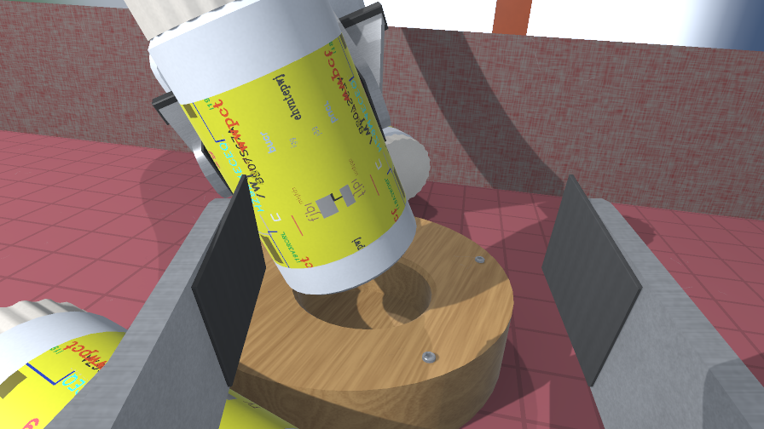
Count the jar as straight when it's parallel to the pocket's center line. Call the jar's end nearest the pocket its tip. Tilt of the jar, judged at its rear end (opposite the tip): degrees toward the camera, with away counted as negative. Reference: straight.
5°
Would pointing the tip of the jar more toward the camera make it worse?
No
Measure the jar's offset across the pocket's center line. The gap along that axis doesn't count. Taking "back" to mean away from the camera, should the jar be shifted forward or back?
back
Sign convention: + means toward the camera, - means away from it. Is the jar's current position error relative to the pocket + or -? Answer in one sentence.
The error is +.
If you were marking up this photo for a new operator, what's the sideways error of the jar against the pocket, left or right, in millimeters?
Left, 5.8 mm
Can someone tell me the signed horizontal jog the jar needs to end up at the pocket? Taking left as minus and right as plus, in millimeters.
+5.8 mm
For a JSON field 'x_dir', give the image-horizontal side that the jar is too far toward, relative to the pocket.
left
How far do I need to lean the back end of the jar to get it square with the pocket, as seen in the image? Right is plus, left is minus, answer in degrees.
24°
